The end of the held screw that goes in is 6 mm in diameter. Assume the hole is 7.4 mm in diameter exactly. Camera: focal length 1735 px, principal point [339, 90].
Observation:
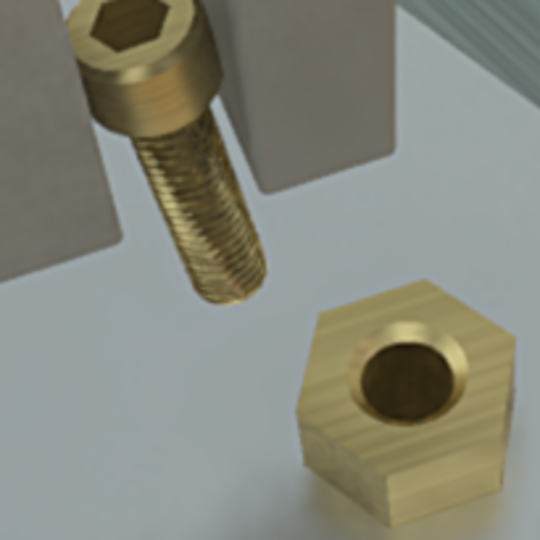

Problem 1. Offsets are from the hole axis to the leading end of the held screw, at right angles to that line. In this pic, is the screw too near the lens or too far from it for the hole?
Too far
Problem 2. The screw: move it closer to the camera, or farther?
Closer
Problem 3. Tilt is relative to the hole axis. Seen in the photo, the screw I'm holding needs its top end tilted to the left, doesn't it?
No
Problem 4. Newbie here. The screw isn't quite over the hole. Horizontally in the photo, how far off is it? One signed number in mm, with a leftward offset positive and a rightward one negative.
+12 mm
